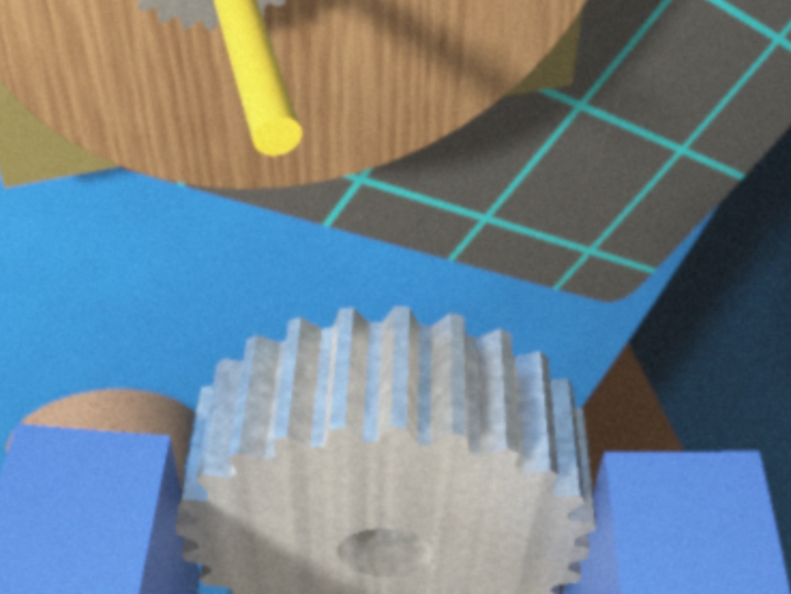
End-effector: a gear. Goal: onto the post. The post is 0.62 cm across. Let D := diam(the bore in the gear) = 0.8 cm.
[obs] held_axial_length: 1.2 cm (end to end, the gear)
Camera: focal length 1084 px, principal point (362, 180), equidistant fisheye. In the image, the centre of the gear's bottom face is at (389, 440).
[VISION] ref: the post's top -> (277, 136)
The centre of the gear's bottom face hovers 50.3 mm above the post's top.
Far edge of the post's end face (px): (282, 153)
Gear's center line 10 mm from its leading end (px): (385, 533)
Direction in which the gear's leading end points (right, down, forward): [0.05, -0.63, 0.77]
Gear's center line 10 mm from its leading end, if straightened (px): (420, 534)
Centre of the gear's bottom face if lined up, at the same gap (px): (384, 474)
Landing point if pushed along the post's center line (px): (277, 99)
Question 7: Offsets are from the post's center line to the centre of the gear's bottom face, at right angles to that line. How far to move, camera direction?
5.8 mm away from the camera.
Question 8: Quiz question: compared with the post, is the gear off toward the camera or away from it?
Toward it
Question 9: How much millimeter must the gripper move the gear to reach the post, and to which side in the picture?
1.4 mm to the left
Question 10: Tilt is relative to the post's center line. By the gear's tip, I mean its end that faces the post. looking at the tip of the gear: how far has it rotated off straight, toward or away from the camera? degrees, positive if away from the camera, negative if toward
+7°
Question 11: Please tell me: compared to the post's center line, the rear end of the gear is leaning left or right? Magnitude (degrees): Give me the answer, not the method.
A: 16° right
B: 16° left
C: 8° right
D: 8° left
B
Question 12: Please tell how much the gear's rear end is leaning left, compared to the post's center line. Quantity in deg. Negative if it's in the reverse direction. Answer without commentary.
16
